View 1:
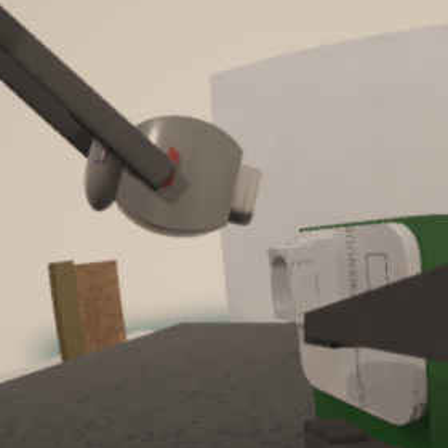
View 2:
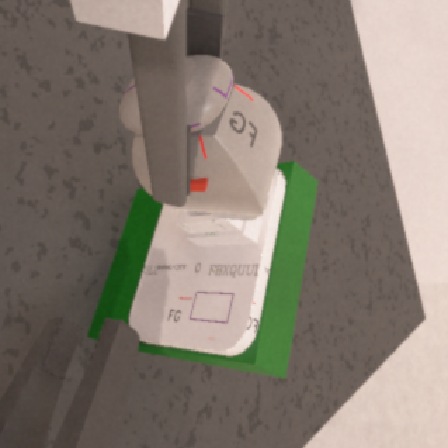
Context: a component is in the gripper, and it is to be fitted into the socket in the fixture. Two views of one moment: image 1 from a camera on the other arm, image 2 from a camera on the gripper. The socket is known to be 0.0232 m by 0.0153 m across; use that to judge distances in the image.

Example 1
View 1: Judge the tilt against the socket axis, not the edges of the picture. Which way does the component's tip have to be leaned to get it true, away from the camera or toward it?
Away
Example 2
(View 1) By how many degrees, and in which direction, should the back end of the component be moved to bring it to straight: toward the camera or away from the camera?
8°, toward the camera
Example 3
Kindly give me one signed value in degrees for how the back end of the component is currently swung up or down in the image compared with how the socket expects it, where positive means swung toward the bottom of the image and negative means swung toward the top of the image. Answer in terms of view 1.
-18°
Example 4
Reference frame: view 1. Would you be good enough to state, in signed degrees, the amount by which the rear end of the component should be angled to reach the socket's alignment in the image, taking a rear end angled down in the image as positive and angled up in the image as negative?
+18°
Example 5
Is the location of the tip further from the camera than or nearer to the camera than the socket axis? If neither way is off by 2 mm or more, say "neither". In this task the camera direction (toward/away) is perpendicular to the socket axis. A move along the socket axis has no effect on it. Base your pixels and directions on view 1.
nearer
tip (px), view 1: [253, 197]
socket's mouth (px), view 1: [281, 284]
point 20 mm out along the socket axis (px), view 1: [234, 290]
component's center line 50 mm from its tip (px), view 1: [117, 166]
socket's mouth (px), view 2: [204, 198]
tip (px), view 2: [239, 203]
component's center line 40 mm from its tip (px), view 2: [193, 126]
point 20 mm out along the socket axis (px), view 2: [171, 176]
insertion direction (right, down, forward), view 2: [0.68, 0.49, 0.54]
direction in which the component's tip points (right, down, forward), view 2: [0.40, 0.64, 0.66]
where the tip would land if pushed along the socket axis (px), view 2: [263, 220]
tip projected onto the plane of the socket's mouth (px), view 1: [287, 196]
